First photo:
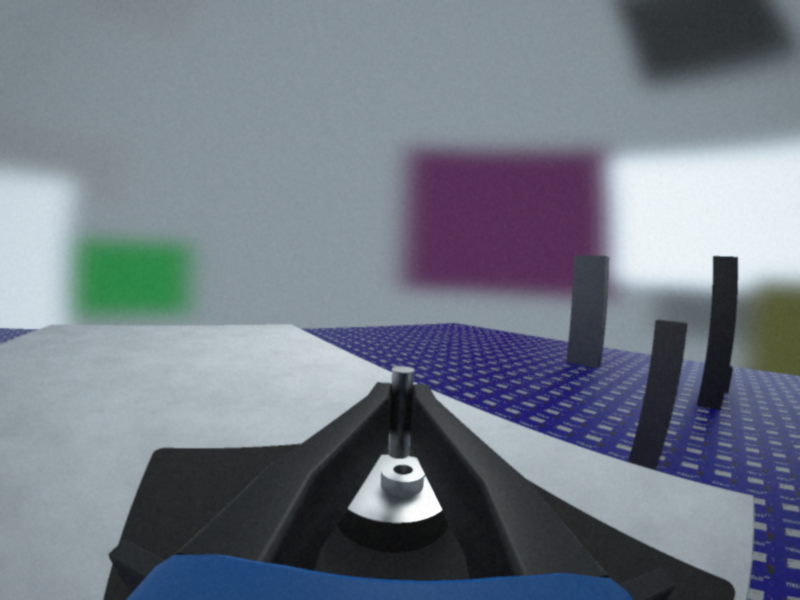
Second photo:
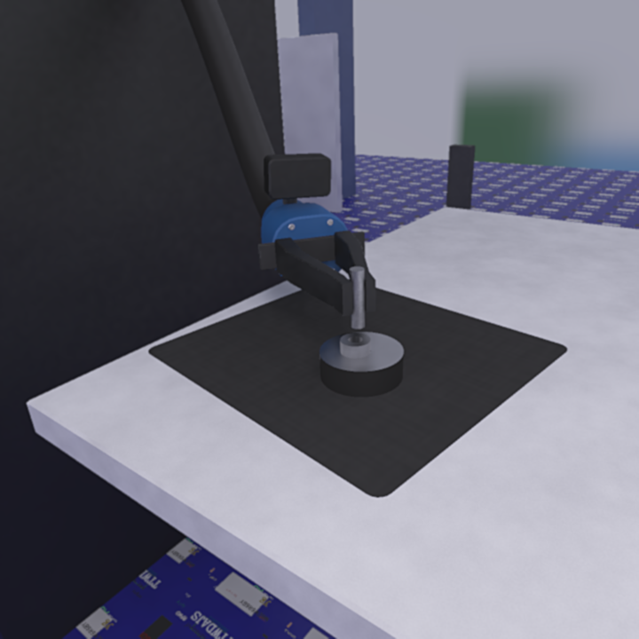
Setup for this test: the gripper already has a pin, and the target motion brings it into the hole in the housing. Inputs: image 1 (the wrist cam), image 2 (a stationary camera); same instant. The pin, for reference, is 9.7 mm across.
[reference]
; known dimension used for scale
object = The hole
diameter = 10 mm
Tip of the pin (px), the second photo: (357, 325)
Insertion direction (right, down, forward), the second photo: [0.04, 0.91, 0.42]
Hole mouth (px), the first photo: (403, 469)
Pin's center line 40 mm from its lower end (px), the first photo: (403, 374)

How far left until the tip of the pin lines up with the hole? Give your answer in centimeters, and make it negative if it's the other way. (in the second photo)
0.2

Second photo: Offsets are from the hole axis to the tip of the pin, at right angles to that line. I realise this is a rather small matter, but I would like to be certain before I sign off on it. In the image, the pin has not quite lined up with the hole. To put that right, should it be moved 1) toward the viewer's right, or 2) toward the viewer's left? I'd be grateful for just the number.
2

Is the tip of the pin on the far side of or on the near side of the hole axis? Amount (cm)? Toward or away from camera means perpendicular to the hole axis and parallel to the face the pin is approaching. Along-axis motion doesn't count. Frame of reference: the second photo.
Far side, 0.2 cm

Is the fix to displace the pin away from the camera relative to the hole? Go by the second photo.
No
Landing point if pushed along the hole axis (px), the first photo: (397, 470)
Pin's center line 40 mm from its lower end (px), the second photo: (357, 272)
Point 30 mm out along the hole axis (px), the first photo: (406, 414)

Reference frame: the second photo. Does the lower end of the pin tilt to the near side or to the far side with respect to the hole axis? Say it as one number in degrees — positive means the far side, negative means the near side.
0
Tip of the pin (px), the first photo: (398, 454)
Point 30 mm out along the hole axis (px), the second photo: (354, 300)
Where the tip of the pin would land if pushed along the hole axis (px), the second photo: (358, 338)
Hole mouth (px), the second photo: (355, 339)

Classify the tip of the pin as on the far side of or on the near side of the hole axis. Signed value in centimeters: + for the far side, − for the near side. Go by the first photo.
-0.1
